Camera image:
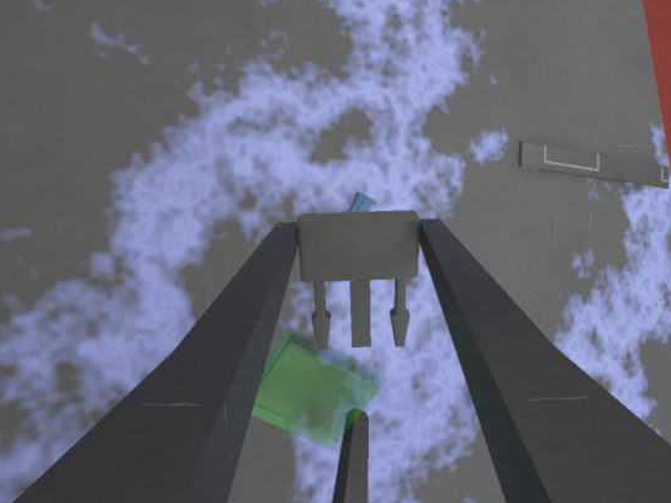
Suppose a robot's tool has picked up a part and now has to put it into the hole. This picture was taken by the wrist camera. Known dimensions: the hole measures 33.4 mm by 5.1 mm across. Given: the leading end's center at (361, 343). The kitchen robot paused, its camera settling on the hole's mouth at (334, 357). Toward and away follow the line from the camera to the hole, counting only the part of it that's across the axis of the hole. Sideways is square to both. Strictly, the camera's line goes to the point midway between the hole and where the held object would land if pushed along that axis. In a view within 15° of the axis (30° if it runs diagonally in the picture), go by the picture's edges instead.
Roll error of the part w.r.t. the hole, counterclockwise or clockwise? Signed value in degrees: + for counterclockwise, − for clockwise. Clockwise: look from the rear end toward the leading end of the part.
2
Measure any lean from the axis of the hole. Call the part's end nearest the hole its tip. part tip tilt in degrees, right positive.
30
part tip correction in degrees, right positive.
-30
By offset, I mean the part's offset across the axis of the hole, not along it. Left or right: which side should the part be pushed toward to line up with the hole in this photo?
left
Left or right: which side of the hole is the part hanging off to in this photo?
right
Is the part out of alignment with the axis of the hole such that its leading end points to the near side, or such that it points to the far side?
Far side
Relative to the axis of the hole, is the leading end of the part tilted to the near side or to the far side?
Far side
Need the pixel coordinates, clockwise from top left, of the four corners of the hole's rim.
(293, 332), (373, 372), (374, 382), (290, 342)
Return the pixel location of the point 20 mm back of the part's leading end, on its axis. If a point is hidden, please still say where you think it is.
(359, 294)
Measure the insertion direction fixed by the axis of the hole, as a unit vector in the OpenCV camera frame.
[-0.52, 0.80, 0.29]
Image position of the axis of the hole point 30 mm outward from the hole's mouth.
(380, 295)
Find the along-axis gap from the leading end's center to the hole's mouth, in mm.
10.2 mm
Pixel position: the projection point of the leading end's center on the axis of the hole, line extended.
(349, 337)
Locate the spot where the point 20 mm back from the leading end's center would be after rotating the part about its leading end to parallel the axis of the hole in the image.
(393, 301)
